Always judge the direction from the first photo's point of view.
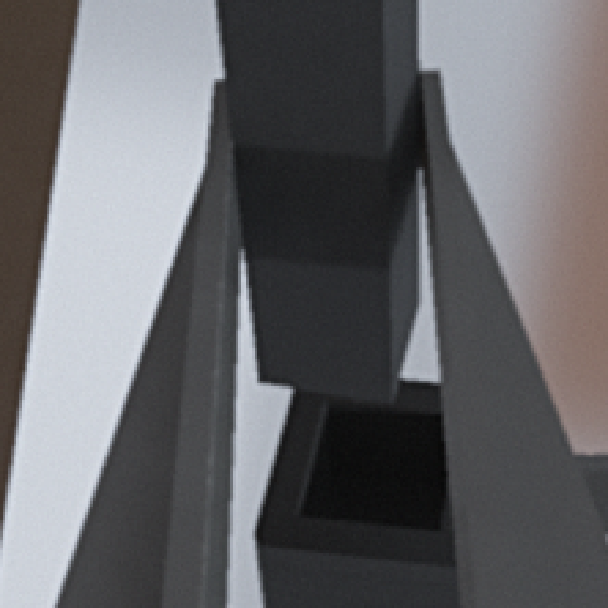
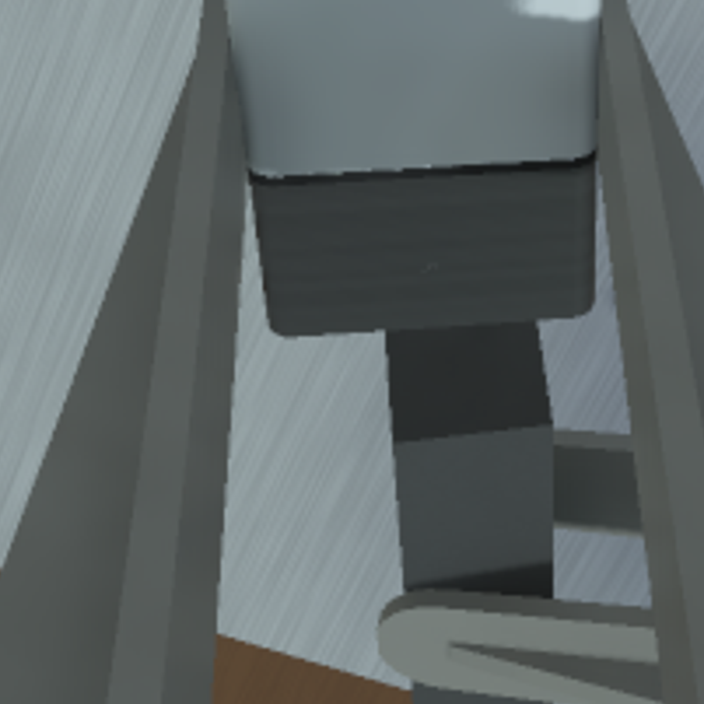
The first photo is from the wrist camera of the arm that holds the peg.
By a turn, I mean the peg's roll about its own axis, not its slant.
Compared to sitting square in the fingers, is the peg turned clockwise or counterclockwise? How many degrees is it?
clockwise, 15 deg

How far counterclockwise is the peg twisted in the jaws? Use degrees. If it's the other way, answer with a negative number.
-15

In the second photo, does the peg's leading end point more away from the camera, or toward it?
toward
